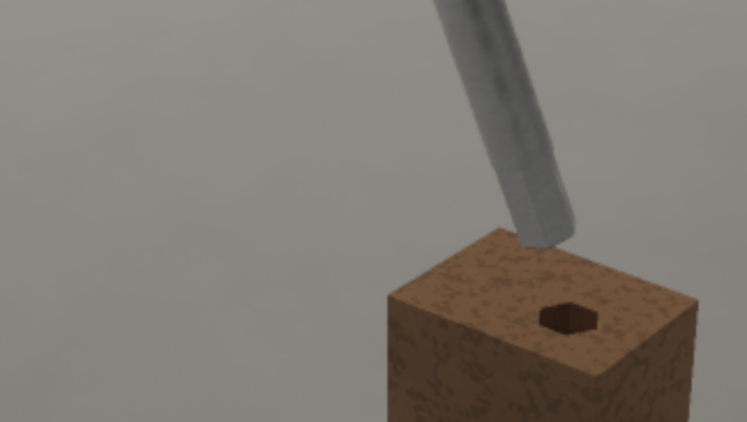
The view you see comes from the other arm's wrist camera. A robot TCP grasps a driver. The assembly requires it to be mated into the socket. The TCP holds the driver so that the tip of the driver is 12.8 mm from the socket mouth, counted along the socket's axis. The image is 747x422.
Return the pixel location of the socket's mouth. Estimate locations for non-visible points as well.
(568, 318)
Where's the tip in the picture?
(549, 235)
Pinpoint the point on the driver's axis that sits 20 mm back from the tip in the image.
(493, 72)
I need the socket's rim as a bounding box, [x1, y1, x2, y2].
[538, 302, 598, 334]
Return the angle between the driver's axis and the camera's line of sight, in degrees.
62°
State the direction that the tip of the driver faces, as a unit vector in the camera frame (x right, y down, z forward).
[0.21, 0.81, 0.54]
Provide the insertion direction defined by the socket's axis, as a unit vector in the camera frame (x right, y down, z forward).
[-0.11, 0.86, 0.50]
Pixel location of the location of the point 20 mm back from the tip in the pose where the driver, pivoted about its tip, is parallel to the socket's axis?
(557, 64)
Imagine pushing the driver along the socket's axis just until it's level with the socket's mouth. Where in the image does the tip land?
(545, 336)
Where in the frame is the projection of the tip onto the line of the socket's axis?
(573, 218)
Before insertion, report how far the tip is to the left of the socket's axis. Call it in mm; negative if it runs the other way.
+2.5
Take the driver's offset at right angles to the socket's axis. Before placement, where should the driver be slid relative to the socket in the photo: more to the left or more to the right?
It should be slid more to the right.
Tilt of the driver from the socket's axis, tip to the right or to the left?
right
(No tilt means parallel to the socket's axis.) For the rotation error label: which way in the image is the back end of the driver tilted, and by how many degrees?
Left, 19°
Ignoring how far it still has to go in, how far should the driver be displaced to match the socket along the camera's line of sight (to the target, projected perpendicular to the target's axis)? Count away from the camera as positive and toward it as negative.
+4.2 mm
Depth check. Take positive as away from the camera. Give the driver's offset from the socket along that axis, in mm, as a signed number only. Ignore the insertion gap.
-4.2
